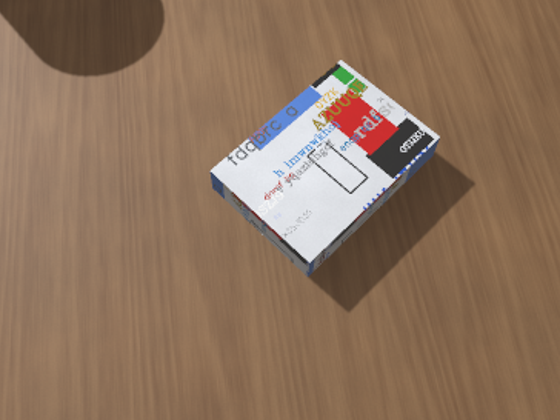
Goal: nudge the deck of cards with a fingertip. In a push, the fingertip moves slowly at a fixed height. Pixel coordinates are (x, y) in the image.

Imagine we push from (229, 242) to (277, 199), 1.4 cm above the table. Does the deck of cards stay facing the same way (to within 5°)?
Yes.
